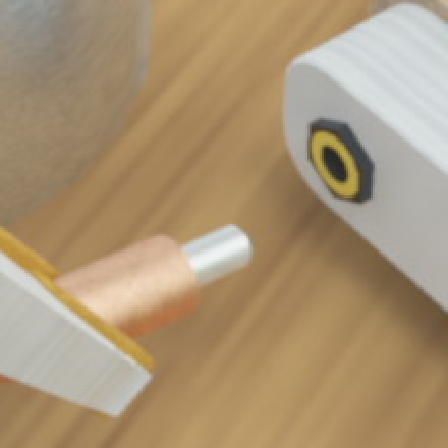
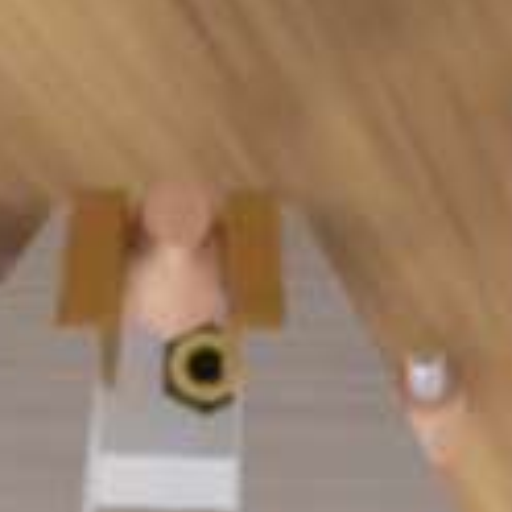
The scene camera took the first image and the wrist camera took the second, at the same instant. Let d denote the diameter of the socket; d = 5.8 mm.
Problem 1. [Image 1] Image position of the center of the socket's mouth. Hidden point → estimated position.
(334, 164)
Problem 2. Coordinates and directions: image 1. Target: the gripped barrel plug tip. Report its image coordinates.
(241, 243)
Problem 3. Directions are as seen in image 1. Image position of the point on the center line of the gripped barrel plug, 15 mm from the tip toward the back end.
(145, 286)
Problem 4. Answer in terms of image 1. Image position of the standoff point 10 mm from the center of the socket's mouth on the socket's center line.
(275, 198)
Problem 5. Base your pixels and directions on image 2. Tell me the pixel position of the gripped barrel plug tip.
(171, 316)
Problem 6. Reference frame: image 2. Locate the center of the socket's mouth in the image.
(206, 366)
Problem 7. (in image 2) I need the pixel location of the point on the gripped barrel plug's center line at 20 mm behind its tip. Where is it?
(174, 266)
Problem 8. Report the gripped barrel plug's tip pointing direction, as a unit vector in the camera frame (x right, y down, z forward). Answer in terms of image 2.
[0.02, 0.24, 0.97]
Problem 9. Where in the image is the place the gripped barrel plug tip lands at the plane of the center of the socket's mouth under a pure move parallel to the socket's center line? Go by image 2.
(167, 380)
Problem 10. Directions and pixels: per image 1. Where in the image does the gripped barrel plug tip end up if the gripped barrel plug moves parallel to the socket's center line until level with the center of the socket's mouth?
(360, 174)
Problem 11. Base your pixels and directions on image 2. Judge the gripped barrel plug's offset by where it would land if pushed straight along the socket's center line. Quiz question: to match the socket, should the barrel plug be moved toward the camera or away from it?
Away from it
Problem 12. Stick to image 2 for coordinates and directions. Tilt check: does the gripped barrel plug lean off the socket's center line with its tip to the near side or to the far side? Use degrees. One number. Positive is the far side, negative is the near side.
9
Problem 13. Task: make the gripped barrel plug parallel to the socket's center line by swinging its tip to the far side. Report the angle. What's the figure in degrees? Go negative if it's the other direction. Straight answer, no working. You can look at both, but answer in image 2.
-9
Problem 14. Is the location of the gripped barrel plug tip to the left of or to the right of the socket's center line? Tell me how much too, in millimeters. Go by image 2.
4.9 mm left
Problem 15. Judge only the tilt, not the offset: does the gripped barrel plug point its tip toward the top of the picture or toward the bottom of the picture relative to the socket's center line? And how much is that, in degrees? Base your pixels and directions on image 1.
5° down
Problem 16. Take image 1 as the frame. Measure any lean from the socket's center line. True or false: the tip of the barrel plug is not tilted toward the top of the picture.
True
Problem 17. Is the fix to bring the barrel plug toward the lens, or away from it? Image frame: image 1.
Away from the lens, 4.7 mm.
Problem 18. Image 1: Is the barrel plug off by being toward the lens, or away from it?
Toward the lens, 4.7 mm.
